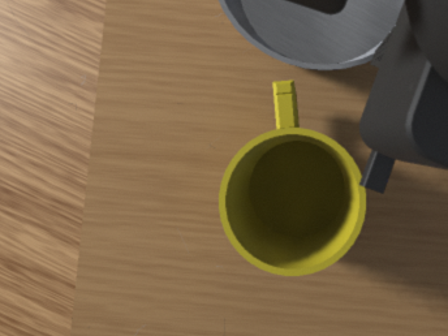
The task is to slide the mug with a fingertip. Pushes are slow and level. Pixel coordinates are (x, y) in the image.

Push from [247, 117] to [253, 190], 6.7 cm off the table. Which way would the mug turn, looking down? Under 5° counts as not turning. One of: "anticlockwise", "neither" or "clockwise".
anticlockwise
